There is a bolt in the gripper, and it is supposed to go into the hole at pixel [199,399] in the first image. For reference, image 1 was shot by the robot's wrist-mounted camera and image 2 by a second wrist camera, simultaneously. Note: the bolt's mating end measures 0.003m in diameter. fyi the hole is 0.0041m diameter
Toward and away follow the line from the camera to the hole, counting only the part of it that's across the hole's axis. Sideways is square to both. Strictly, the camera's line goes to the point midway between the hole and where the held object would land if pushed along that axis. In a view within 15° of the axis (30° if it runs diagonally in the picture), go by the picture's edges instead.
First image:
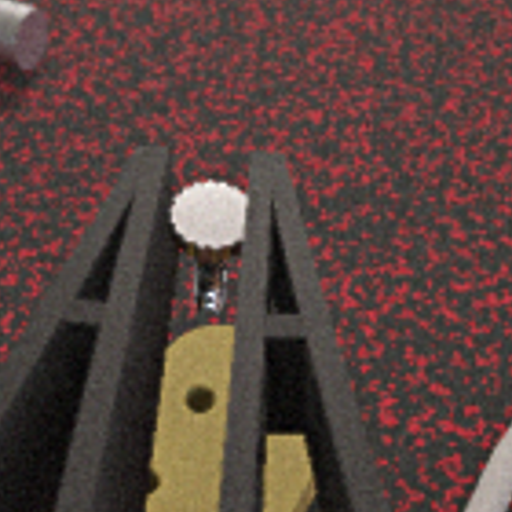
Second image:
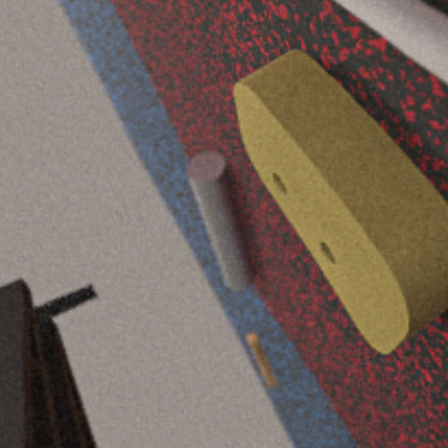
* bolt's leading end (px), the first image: [209, 302]
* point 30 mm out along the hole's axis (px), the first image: [179, 274]
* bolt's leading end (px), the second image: [95, 290]
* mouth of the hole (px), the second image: [280, 185]
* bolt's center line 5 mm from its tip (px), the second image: [64, 303]
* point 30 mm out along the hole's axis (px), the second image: [118, 273]
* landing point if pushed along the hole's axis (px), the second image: [292, 183]
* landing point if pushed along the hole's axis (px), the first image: [225, 438]
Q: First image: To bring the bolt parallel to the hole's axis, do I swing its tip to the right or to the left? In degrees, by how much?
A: right, 4 deg
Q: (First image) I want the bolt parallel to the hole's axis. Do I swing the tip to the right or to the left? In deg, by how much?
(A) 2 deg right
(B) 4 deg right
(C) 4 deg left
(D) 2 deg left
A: B
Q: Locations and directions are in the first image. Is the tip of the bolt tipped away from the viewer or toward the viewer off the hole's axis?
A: away
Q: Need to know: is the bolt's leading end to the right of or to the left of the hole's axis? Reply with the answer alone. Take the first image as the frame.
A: right
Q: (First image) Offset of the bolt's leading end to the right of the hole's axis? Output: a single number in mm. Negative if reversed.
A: +2.6
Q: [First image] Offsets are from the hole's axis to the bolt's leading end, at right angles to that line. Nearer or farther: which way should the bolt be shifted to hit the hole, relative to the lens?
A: Farther
